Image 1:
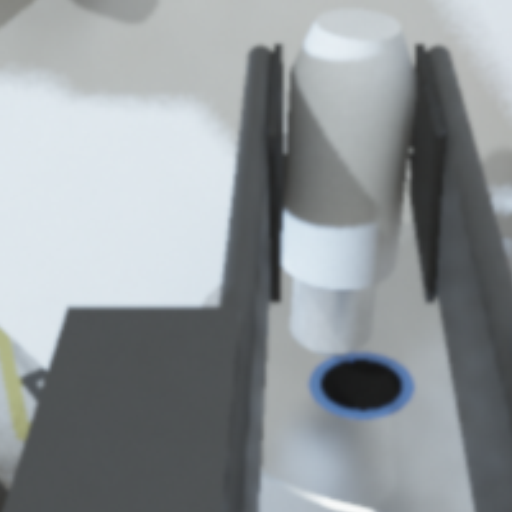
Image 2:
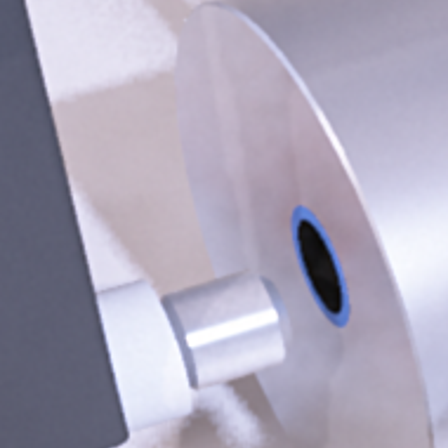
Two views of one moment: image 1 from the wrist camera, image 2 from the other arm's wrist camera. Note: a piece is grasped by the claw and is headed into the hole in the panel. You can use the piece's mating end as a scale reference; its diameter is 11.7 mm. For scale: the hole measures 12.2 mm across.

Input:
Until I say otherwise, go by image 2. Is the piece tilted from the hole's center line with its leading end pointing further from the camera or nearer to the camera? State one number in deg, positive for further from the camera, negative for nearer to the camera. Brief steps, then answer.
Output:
Leading end at (278, 312)
20 mm back along its center line: (114, 362)
If it were straight, that would be at (118, 369)
The difference has a component of 1.5 px further from the camera
At about 1.64 px/mm, that's 1.5 / 1.64 = 0.9 mm
Its tail end leans asin(0.9 / 20) = 3° that way, so its leading end points nearer to the camera
Answer: -3

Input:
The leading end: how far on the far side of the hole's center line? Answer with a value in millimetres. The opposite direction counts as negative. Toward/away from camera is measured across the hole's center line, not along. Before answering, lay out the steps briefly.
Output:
Image 2: leading end at (278, 312), hole at (320, 267)
Image 1: leading end at (330, 338), hole at (361, 384)
Let g be the gap along the axis, d the offset away from image 2's camera, and s the offset downward in image 2
s ≈ 3.4 mm
In image 2 it looks 6.5 mm out along the axis: 0.95 g + 0.3 d = 6.5
In image 1 it looks -4.6 mm across the axis (right is positive): 0.73 d - 0.68 s = -4.6
Solving: g = 7.8 mm, d = -3.1 mm
Answer: -3.1

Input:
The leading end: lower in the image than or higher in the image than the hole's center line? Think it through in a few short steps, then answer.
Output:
Leading end at (278, 312), hole at (320, 267)
Gap along the axis ≈ 7.8 mm
Pushed straight in, it lands at (337, 291)
Its miss has a component of 28.7 px toward the bottom of the picture
Scale that way ≈ 8.41 px/mm
Offset = 28.7 / 8.41 = 3.4 mm
Answer: Lower

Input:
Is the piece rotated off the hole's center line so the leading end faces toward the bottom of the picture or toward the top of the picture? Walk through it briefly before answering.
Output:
Leading end at (278, 312)
20 mm back along its center line: (114, 362)
If it were straight, that would be at (118, 369)
The difference has a component of 7.7 px toward the top of the picture
At about 8.9 px/mm, that's 7.7 / 8.9 = 0.9 mm
Its tail end leans asin(0.9 / 20) = 3° that way, so its leading end points toward the bottom of the picture
Answer: Down

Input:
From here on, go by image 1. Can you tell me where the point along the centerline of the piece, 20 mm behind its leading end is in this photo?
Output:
(341, 218)

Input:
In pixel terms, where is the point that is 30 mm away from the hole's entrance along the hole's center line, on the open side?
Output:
(366, 206)

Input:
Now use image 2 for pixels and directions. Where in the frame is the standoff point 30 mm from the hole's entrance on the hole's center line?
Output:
(84, 349)

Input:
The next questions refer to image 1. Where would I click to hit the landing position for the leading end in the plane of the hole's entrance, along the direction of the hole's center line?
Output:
(330, 381)

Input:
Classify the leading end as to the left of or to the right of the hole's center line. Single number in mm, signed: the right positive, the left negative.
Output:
-4.6

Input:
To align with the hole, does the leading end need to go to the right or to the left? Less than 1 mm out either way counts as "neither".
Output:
Right
